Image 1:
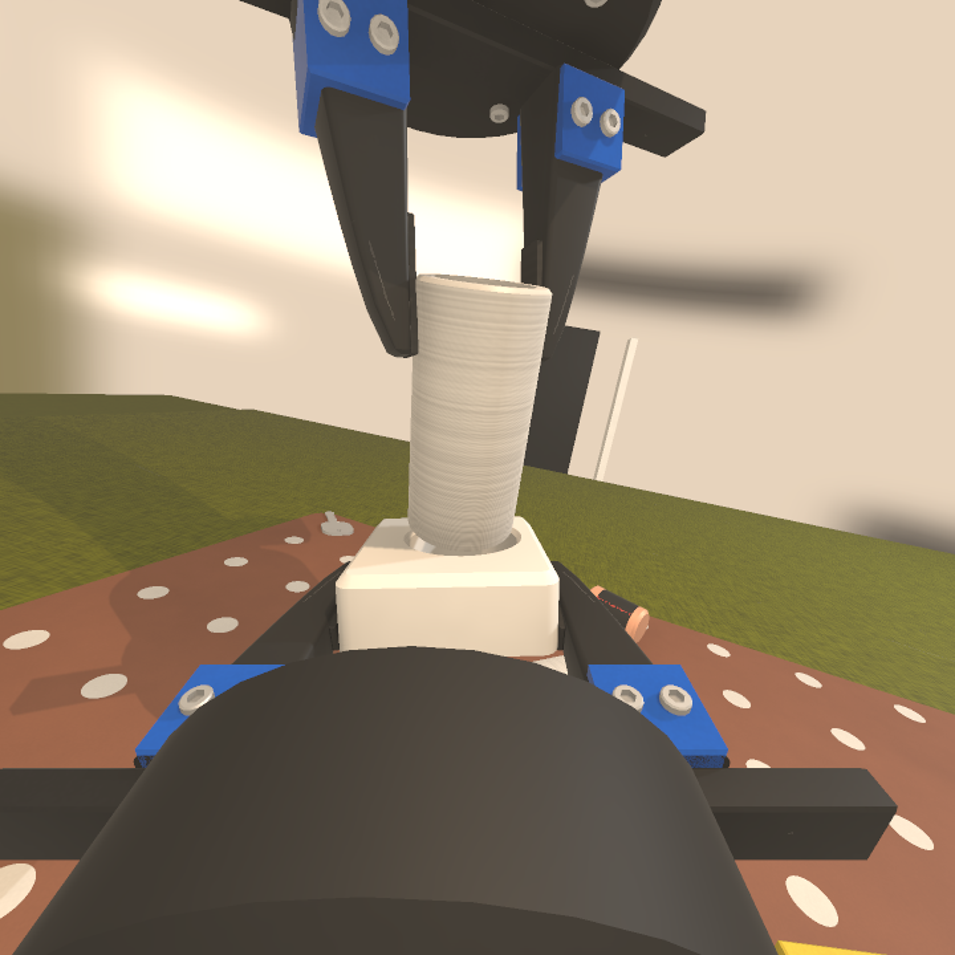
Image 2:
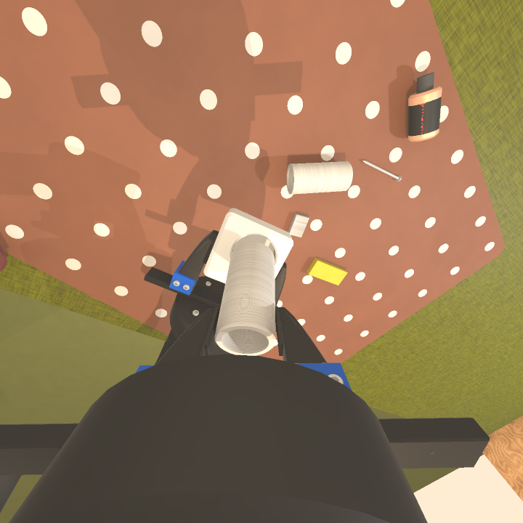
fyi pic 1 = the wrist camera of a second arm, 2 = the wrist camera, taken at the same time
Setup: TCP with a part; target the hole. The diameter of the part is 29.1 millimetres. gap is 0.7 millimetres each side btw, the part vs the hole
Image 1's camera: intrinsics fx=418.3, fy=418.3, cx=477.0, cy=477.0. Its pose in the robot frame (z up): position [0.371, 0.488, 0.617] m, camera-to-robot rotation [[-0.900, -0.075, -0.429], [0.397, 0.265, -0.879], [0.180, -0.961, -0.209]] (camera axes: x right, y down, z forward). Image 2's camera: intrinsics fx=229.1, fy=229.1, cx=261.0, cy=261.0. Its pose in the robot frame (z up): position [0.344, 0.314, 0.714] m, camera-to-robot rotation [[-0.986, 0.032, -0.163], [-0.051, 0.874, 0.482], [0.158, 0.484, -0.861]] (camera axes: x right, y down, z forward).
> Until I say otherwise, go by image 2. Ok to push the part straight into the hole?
No. Tilt the part's back end 19 degrees towards the camera, pivoting on its tip. Move the part 1 mm right. Then push it straight in.
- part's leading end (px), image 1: (460, 518)
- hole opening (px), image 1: (462, 535)
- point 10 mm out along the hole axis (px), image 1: (462, 500)
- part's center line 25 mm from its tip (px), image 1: (468, 435)
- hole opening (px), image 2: (253, 256)
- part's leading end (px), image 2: (252, 259)
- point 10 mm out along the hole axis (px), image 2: (253, 262)
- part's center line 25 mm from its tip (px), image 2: (250, 286)
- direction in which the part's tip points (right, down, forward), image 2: [0.03, -0.66, 0.75]
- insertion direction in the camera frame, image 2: [-0.01, -0.38, 0.93]
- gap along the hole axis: 5 mm
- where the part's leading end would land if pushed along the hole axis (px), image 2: (252, 256)
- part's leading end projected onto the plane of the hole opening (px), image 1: (460, 535)
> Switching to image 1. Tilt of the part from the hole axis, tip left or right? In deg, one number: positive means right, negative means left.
-5
